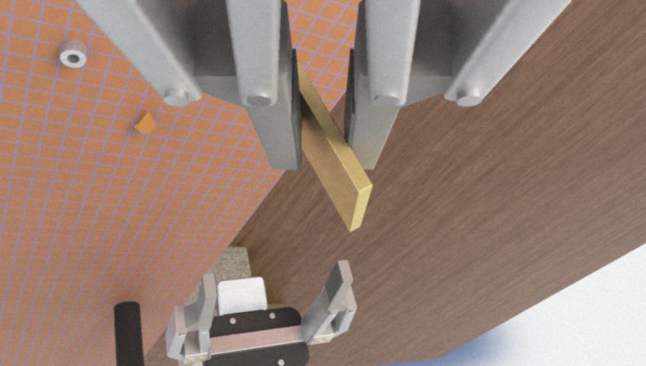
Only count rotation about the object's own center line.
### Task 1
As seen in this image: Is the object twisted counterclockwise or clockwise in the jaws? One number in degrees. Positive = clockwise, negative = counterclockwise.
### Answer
-29

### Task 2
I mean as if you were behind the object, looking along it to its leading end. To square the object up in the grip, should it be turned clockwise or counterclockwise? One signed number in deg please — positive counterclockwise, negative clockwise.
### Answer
-29

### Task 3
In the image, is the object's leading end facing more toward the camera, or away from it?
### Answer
away
